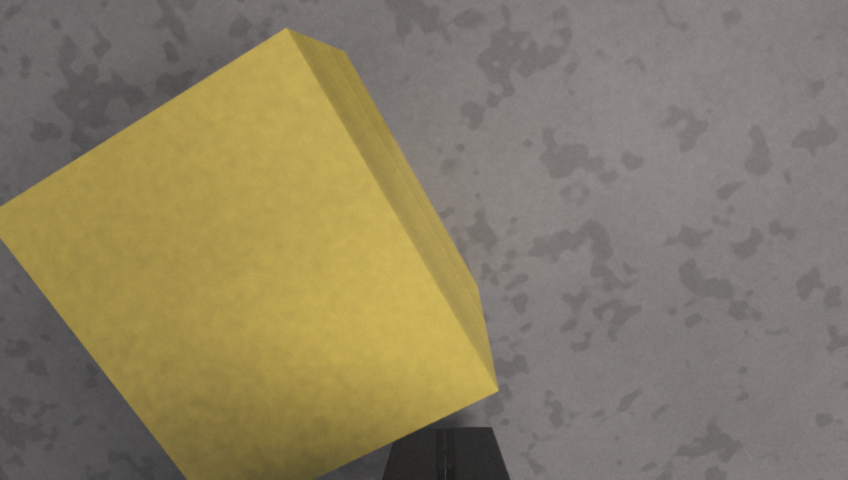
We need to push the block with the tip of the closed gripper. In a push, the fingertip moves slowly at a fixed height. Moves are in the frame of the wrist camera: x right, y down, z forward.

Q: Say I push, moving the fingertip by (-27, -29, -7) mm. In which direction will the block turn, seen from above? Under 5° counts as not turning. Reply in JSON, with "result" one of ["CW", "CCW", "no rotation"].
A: {"result": "CW"}

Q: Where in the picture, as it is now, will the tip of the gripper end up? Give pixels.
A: (328, 329)

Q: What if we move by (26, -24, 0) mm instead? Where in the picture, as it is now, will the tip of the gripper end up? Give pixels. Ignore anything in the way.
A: (552, 346)
